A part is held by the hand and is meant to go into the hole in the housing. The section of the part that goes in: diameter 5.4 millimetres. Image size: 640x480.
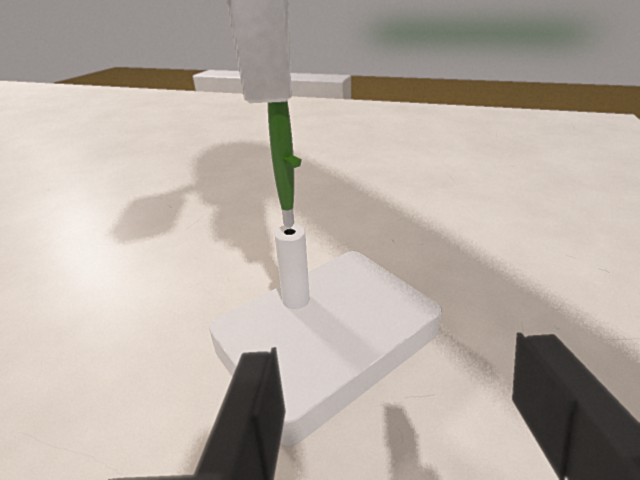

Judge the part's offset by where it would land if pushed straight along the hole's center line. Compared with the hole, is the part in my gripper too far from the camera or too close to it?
It's too close to the camera.
